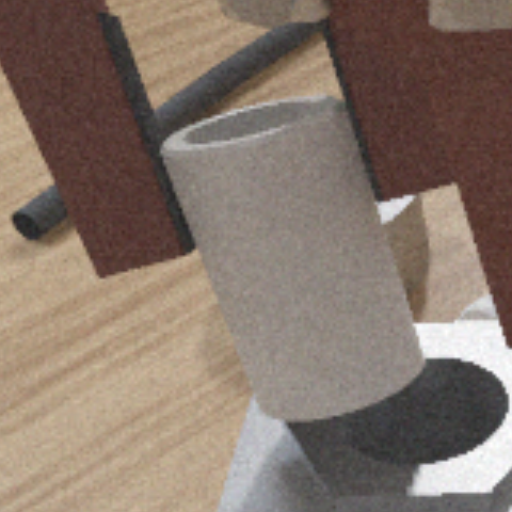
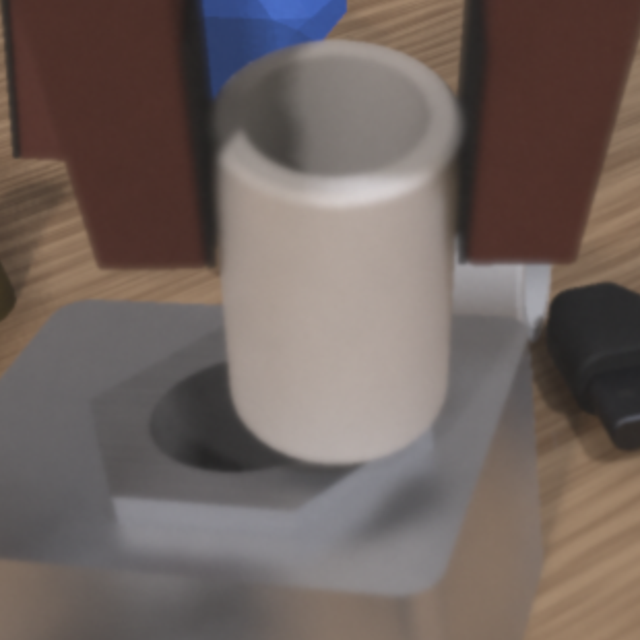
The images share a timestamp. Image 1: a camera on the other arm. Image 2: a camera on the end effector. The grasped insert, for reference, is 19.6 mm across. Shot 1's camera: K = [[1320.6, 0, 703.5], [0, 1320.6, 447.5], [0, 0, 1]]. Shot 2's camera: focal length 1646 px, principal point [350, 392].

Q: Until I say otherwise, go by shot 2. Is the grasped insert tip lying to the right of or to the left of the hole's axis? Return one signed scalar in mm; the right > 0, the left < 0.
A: 8.1
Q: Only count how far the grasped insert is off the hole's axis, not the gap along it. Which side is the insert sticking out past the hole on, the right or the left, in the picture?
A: right
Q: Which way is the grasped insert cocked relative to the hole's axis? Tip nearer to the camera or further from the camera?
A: Further
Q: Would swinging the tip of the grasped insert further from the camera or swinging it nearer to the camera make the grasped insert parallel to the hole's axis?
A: Nearer
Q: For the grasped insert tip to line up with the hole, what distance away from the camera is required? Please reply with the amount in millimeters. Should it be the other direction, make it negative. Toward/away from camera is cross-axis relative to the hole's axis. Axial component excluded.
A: 3.7
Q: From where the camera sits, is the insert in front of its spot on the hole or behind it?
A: in front
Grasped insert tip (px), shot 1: [342, 380]
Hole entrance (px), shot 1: [424, 408]
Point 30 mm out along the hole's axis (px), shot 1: [385, 186]
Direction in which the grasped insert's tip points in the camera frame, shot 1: [0.18, 0.87, 0.47]
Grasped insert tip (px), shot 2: [338, 379]
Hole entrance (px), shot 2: [254, 410]
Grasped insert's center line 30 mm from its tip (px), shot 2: [335, 121]
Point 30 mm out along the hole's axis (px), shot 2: [203, 113]
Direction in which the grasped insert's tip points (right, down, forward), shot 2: [0.00, 0.66, 0.75]
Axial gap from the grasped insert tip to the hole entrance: 4.2 mm
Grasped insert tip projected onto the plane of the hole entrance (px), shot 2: [344, 418]
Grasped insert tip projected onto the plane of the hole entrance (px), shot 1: [349, 408]
